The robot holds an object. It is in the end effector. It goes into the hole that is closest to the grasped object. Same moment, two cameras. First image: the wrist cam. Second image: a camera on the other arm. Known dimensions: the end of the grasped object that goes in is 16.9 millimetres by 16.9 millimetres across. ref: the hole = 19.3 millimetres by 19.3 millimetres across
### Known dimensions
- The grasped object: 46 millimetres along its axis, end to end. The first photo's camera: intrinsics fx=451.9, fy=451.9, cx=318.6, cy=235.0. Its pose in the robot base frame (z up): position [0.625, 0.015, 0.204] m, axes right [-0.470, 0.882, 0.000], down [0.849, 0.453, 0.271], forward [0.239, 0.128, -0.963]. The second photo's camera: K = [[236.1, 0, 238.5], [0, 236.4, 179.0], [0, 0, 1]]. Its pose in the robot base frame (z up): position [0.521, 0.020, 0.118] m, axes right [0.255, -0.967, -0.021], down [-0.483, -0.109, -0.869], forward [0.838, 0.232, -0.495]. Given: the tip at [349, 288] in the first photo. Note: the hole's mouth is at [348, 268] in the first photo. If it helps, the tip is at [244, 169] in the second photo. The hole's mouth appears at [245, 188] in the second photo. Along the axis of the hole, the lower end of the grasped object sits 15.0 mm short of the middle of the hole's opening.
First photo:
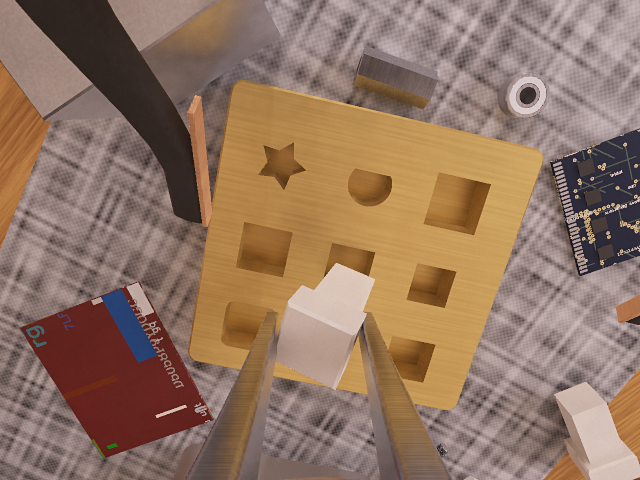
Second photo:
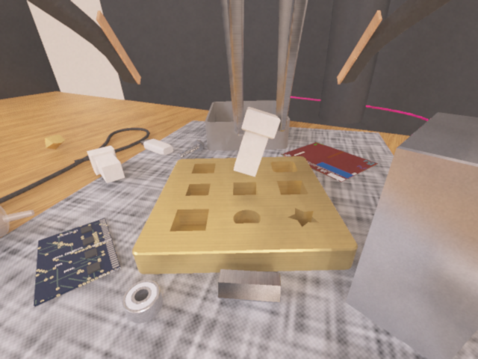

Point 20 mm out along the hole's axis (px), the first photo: [351, 285]
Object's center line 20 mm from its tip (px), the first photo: [334, 310]
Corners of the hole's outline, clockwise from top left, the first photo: [332, 243], [375, 252], [364, 292], [322, 283]
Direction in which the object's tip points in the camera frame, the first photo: [0.33, -0.31, 0.89]
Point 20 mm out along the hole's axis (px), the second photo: [244, 166]
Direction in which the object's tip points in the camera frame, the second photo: [-0.29, 0.89, 0.36]
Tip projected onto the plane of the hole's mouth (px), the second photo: [244, 186]
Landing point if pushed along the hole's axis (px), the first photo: [347, 275]

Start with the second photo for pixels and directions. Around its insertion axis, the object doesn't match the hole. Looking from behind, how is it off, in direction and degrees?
Clockwise by 4.6°

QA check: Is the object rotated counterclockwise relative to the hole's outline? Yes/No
No

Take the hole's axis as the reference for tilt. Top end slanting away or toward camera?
away

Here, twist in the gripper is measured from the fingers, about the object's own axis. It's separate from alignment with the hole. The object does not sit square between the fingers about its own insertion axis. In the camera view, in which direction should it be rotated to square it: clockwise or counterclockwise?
Counterclockwise

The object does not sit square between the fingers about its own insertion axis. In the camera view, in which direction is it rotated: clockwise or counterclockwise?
Clockwise

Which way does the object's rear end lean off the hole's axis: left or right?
Right

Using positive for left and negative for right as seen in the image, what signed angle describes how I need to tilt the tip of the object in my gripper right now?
-17.6°

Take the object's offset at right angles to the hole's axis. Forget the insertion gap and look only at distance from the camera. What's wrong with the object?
Too far from the camera.

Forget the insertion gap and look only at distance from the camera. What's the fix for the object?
Move it toward the camera.
